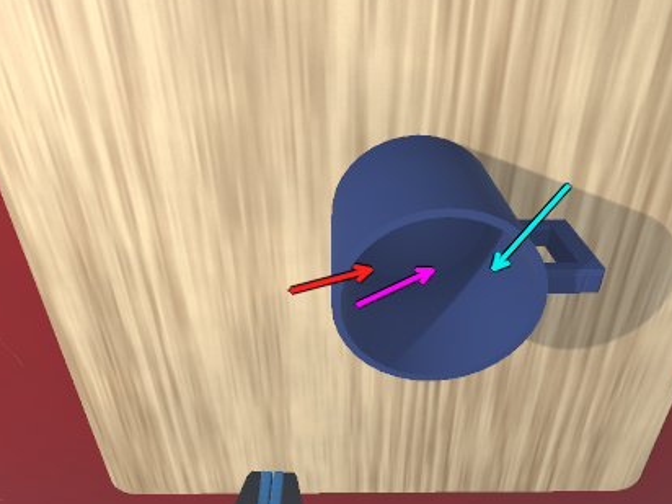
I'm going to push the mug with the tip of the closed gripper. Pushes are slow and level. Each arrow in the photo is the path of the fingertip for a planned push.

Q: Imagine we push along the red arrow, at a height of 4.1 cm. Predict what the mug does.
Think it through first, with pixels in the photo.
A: The push goes from [291, 290] to [369, 269].
In the photo, it goes mostly right.
The center of mass is at [433, 244]. Projected to the push's height, it's at [437, 255].
The push's line passes through the center of mass.
Pushing right, through the center of mass, slides it with almost no turn.
Answer: It slides along with almost no turn.
